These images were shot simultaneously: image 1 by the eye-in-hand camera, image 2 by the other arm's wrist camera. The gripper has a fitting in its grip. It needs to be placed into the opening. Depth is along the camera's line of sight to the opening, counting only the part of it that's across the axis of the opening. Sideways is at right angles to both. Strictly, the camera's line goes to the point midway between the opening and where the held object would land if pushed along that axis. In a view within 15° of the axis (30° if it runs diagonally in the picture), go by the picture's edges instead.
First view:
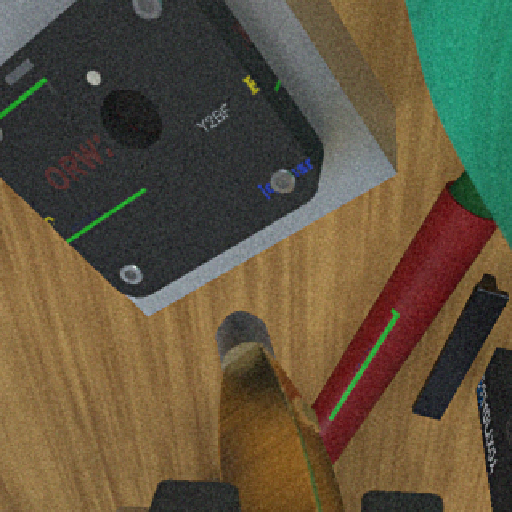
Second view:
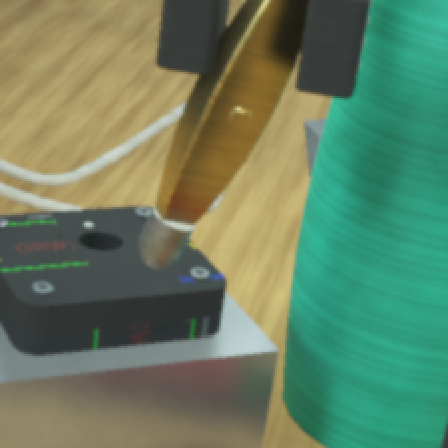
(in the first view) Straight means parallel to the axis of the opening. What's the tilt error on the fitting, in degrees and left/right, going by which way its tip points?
16° left
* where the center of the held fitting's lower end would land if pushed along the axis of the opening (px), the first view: [250, 283]
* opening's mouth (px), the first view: [131, 120]
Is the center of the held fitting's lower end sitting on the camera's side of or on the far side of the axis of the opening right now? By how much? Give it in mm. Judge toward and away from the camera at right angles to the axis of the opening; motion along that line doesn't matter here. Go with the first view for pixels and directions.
18.2 mm to the far side
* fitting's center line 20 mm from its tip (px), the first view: [259, 407]
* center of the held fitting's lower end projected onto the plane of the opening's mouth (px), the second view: [145, 316]
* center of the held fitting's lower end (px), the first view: [239, 324]
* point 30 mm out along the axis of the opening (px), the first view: [57, 216]
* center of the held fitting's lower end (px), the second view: [152, 260]
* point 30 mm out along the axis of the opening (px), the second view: [113, 106]
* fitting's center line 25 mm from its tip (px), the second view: [209, 148]
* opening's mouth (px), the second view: [100, 240]
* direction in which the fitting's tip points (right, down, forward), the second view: [-0.39, 0.78, 0.50]
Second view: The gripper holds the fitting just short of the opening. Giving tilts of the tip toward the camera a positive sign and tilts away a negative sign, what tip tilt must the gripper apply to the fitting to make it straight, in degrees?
+4°
